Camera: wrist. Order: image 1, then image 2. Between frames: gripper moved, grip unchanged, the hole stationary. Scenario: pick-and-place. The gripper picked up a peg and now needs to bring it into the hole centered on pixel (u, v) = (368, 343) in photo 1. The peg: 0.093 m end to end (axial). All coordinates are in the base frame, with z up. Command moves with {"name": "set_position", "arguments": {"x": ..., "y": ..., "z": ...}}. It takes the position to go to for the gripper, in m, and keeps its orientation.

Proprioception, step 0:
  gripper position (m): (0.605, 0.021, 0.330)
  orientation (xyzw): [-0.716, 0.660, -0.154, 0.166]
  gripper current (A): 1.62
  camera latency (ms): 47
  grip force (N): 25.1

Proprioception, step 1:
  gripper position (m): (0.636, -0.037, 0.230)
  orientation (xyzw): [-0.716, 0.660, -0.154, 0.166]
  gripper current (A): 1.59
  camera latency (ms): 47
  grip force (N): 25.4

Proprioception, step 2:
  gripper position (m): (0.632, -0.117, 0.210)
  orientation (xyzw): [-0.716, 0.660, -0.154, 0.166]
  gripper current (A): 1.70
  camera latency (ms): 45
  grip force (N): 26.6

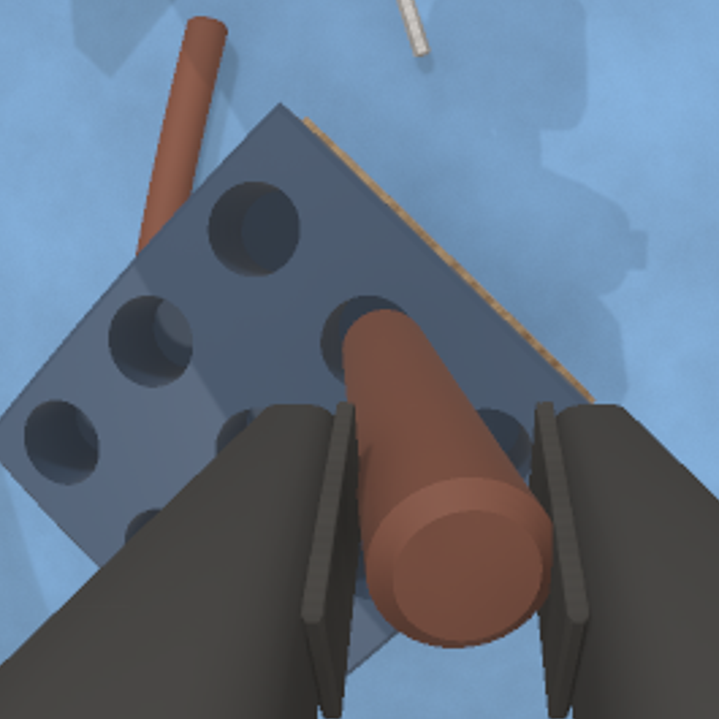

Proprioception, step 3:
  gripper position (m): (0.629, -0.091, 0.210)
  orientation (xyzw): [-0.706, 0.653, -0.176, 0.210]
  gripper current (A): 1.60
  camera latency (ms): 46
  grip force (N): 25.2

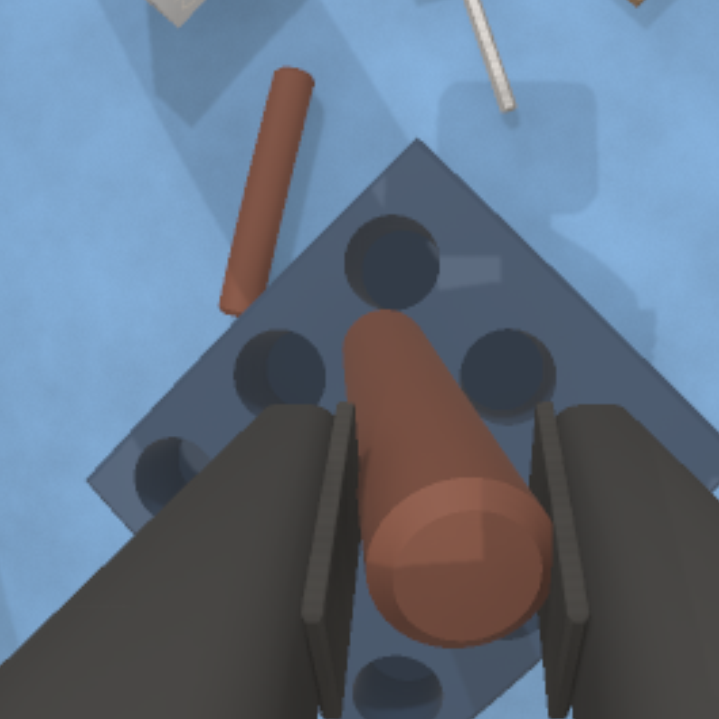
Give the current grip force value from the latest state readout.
25.2 N

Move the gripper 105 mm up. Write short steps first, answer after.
Now at (0.629, -0.091, 0.210)
Move by (0.000, 0.000, 0.105)
x: 0.629 + 0.000 = 0.629
y: -0.091 + 0.000 = -0.091
z: 0.210 + 0.105 = 0.315
Answer: {"name": "set_position", "arguments": {"x": 0.629, "y": -0.091, "z": 0.315}}

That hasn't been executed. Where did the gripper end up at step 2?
(0.632, -0.117, 0.210)
